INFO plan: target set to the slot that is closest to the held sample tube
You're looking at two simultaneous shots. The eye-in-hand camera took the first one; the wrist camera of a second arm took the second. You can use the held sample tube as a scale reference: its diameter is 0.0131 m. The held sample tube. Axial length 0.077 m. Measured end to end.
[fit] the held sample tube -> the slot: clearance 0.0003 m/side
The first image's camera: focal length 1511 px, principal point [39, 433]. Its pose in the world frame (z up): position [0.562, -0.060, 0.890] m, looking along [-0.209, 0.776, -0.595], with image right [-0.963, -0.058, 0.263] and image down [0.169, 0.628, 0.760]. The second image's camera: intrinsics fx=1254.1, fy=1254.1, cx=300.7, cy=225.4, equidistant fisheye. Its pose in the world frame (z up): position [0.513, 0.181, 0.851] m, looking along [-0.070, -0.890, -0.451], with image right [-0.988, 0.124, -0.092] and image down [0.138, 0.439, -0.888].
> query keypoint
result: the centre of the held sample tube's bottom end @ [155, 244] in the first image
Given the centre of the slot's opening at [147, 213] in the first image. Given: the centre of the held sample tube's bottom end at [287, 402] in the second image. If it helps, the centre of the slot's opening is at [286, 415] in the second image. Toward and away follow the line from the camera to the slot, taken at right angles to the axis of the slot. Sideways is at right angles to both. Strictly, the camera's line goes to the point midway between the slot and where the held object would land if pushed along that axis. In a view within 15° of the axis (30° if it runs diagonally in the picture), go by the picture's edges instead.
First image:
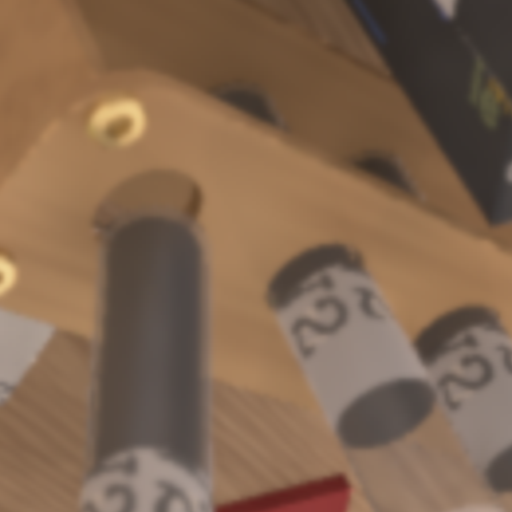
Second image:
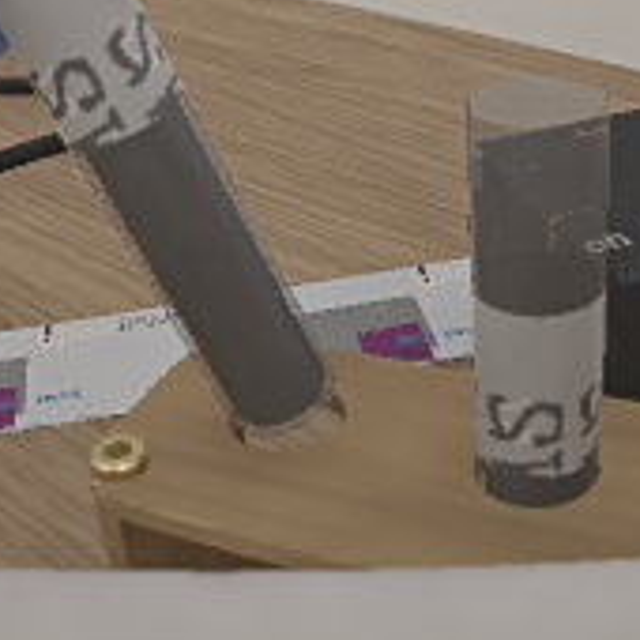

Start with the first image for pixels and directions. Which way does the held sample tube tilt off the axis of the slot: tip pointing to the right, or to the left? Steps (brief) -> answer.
Tip at [155, 244]
30 mm back along its center line: [148, 432]
If it were straight, that would be at [241, 437]
The difference has a component of 81.4 px to the left
At about 9.48 px/mm, that's 81.4 / 9.48 = 8.6 mm
Its tail end leans asin(8.6 / 30) = 17° that way, so its tip points to the right
=> right
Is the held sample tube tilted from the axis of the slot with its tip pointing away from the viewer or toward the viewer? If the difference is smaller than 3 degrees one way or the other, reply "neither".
away
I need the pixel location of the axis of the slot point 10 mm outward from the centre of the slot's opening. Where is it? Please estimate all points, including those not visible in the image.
[174, 272]
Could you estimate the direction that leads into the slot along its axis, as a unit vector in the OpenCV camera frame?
[-0.26, -0.76, 0.59]
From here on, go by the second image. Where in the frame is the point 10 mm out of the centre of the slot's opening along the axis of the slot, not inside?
[278, 343]
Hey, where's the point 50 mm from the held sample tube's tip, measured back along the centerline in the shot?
[70, 18]
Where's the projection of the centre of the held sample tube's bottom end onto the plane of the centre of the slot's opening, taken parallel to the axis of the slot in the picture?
[290, 425]
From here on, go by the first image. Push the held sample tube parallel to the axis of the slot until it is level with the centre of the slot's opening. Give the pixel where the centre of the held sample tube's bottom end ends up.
[146, 226]
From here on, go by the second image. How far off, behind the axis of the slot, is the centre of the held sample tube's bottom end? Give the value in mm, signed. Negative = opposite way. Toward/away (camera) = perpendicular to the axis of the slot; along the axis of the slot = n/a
-2.1
